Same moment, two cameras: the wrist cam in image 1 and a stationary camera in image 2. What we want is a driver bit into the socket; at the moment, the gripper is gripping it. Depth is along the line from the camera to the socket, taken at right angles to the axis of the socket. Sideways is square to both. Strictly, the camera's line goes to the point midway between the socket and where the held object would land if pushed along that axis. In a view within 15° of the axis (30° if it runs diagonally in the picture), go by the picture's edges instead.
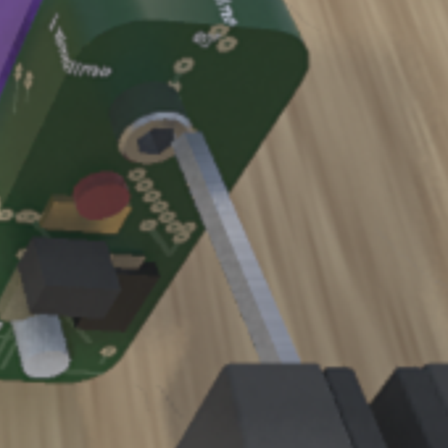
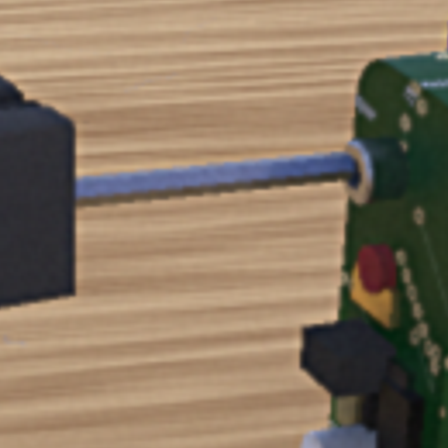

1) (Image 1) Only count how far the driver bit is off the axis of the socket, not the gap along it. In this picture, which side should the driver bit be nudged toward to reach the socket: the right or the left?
It should be nudged toward the left.
